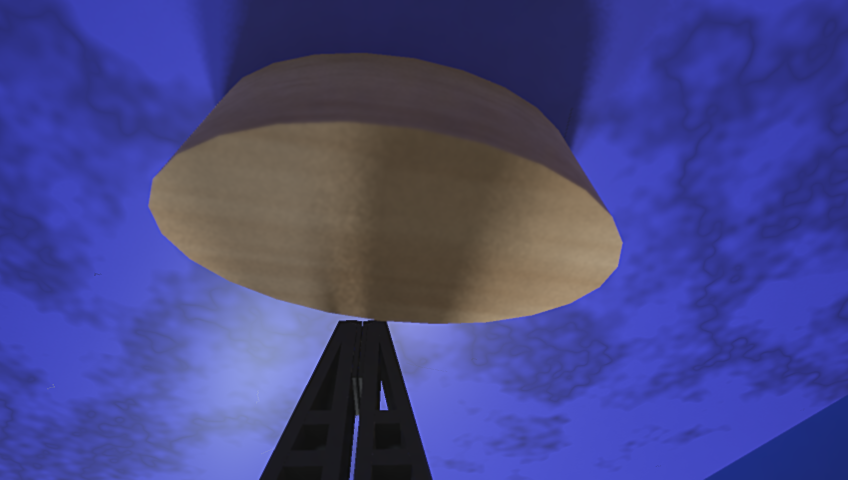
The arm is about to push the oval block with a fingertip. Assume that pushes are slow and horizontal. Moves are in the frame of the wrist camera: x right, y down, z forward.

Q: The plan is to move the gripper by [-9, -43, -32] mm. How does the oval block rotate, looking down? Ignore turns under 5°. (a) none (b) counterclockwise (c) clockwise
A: c

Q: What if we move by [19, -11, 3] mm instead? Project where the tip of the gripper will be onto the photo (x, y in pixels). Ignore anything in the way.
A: [442, 291]

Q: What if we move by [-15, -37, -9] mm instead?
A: [291, 178]

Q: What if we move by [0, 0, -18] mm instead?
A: [353, 358]
